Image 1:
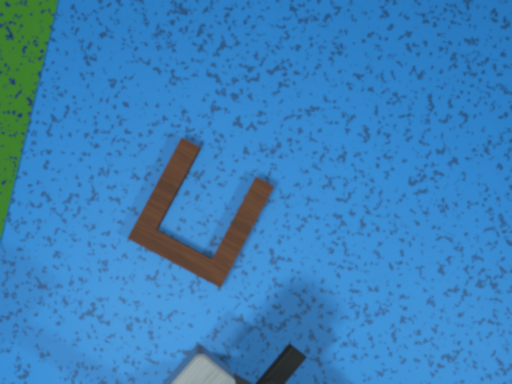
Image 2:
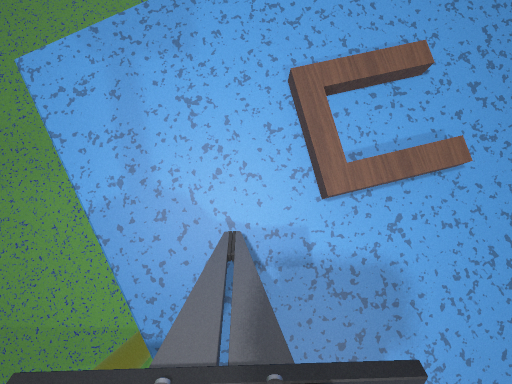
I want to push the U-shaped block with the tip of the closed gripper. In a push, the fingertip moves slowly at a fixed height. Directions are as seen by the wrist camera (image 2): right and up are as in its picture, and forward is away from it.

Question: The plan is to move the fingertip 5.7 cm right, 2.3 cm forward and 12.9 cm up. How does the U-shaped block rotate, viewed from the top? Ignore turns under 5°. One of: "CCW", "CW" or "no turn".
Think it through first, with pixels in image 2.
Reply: The push goes from [232, 234] to [318, 41].
In image 2, it goes mostly up.
The center of mass is at [362, 121].
The push's line passes left of the center of mass.
Pushing up, left of the center of mass, turns it clockwise.
Answer: CW
